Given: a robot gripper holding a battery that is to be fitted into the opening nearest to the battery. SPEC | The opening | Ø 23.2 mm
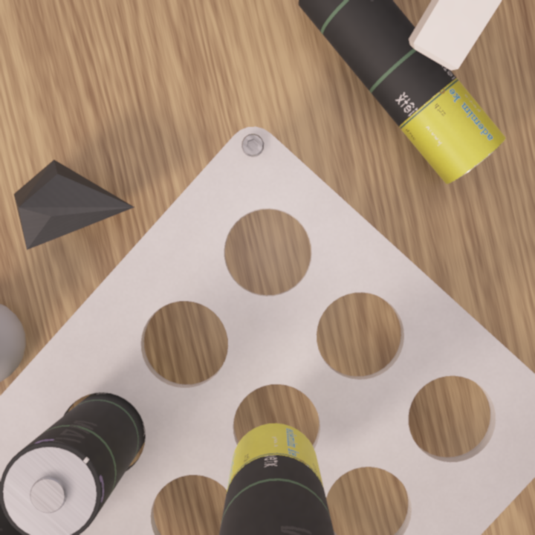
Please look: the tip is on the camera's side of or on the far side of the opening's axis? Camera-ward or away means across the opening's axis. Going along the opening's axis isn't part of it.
far side
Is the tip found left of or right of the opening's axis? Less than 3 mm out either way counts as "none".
none
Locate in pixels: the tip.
[274, 465]
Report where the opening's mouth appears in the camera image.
[276, 427]
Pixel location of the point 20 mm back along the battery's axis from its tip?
[275, 499]
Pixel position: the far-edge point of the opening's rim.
[277, 470]
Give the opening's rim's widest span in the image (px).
87
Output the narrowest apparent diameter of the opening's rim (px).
86
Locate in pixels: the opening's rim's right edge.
[320, 426]
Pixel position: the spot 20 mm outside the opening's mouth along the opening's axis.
[277, 452]
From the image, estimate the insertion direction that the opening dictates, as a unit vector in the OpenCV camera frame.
[0.01, -0.03, 1.00]
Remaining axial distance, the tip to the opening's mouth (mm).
13 mm
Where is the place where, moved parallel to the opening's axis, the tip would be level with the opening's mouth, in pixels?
[274, 448]
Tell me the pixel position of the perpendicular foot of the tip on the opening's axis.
[277, 442]
